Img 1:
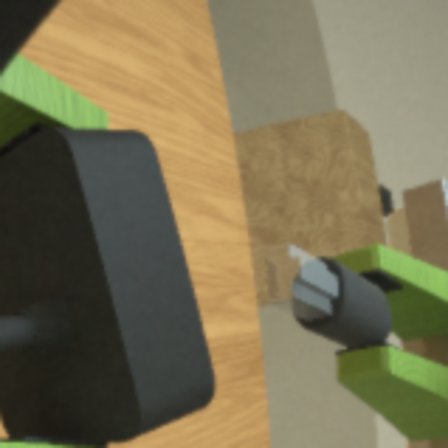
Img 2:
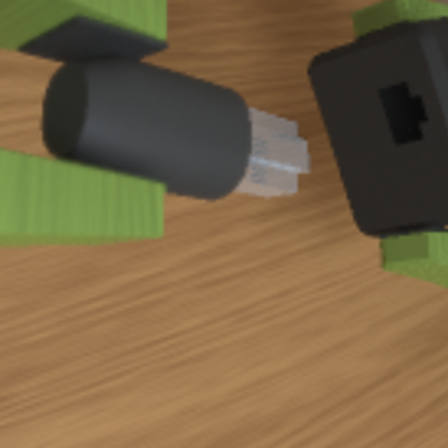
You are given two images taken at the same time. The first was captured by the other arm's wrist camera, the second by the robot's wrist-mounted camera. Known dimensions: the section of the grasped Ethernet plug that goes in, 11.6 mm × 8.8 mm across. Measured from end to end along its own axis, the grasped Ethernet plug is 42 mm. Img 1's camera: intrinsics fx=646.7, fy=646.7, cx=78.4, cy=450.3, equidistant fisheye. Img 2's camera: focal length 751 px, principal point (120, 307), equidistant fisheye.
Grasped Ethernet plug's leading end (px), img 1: (278, 273)
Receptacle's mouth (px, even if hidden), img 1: (146, 302)
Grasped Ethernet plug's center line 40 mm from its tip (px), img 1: (369, 320)
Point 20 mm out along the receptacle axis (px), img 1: (221, 285)
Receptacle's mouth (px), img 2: (400, 114)
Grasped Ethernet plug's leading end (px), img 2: (282, 160)
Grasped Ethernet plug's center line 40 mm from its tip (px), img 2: (79, 112)
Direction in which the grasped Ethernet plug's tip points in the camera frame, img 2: [0.79, 0.03, 0.61]
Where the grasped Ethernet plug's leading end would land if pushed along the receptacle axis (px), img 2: (397, 115)
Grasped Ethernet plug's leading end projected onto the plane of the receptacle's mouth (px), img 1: (142, 302)
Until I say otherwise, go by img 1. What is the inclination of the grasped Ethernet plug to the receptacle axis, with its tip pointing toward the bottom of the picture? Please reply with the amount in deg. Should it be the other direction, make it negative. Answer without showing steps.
-23
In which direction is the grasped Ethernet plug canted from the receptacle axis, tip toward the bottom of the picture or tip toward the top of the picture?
Up
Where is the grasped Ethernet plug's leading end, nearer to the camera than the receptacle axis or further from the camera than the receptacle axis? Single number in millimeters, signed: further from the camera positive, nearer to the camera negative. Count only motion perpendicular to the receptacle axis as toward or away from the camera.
+0.8
